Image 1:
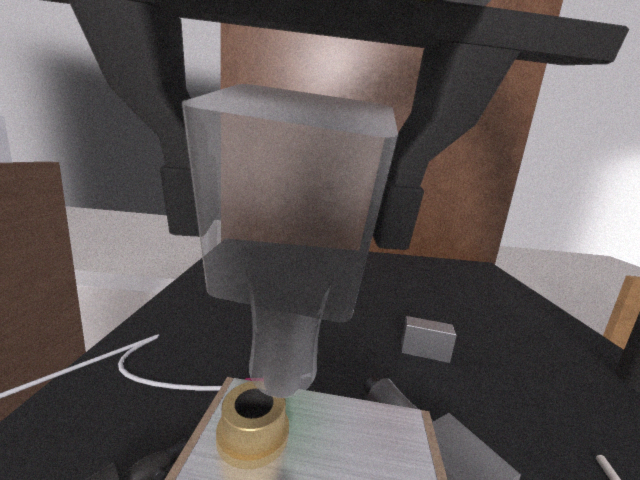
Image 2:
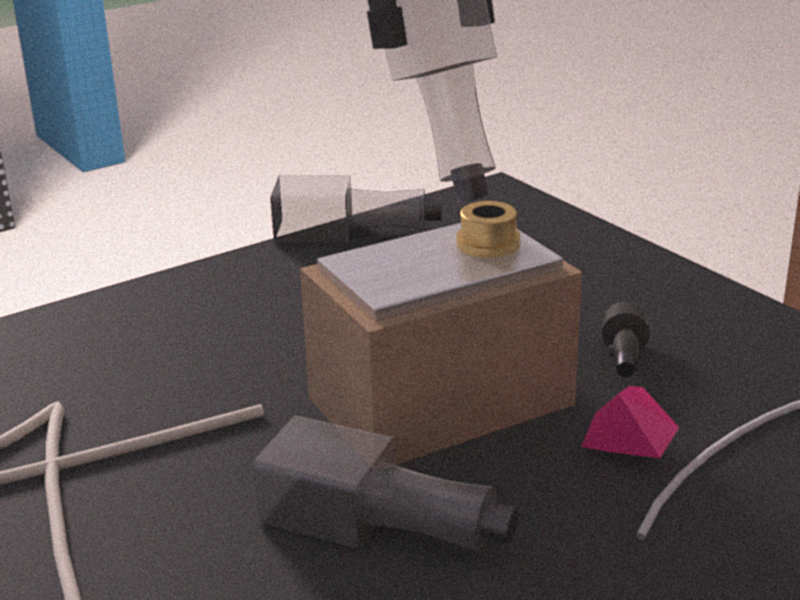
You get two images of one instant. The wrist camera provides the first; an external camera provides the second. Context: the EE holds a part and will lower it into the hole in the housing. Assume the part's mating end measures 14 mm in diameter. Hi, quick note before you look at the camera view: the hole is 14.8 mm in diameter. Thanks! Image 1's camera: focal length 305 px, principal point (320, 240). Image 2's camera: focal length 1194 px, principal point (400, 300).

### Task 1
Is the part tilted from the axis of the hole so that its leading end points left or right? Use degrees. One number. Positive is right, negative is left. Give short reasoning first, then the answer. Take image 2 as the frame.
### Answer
Leading end at (472, 197)
50 mm back along its center line: (447, 81)
If it were straight, that would be at (473, 83)
The difference has a component of 27.1 px left
At about 2.44 px/mm, that's 27.1 / 2.44 = 11.1 mm
Its back end leans asin(11.1 / 50) = 13° that way, so its leading end points right
So: 13

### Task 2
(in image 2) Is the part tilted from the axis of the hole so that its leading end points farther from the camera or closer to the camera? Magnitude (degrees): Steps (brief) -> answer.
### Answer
If it were straight, the part would be seen about 67° from end-on
It's seen about 81° from end-on
Its back end leans 81 - 67 = 14° farther from the camera, so its leading end points closer to the camera
So: Closer, 14 degrees

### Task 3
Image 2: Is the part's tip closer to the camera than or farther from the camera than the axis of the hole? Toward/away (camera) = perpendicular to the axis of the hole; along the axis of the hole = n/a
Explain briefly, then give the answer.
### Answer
Image 2: leading end at (472, 197), hole at (488, 211)
Image 1: leading end at (282, 380), hole at (254, 402)
Let g be the gap along the axis, d the offset away from image 2's camera, and s the offset to the right in image 2
s ≈ -6.8 mm
In image 2 it looks 5.8 mm out along the axis: 0.92 g + 0.4 d = 5.8
In image 1 it looks 6.8 mm out along the axis: 0.72 g - 0.45 d + 0.53 s = 6.8
Solving: g = 9.6 mm, d = -7.7 mm
So: Closer

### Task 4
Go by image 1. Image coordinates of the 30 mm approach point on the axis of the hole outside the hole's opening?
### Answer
(256, 334)

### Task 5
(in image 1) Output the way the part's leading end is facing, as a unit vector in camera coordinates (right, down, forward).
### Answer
[-0.11, 0.82, 0.56]

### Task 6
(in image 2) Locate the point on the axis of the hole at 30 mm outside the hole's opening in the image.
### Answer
(489, 146)

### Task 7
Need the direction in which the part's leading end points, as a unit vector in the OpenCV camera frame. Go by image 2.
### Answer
[0.23, 0.95, 0.23]

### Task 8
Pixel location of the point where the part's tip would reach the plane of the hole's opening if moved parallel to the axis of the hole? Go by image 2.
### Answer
(472, 218)

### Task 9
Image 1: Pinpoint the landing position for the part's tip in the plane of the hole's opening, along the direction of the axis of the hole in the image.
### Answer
(281, 401)

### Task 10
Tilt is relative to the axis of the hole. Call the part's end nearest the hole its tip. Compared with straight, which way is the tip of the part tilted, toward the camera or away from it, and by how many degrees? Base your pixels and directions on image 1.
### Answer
Away from the camera, 18°
